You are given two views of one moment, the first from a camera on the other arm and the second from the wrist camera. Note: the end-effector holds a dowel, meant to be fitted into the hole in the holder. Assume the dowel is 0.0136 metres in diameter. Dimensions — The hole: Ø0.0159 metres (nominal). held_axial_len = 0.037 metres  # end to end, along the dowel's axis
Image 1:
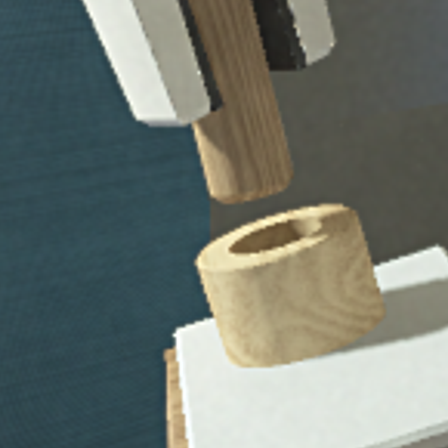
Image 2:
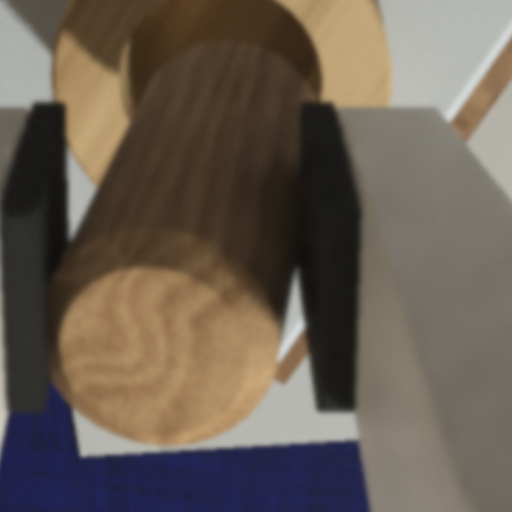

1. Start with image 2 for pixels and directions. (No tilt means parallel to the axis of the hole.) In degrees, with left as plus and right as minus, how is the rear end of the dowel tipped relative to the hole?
+5°

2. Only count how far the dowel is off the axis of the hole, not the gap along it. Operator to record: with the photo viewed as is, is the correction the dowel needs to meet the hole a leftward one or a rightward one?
Leftward

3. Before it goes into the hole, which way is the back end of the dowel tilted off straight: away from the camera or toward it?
The back end is tilted 3° away from the camera.

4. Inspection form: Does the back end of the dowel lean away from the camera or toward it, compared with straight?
The back end leans 3° away from the camera.

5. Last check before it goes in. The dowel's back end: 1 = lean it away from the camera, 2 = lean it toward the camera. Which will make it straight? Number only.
2
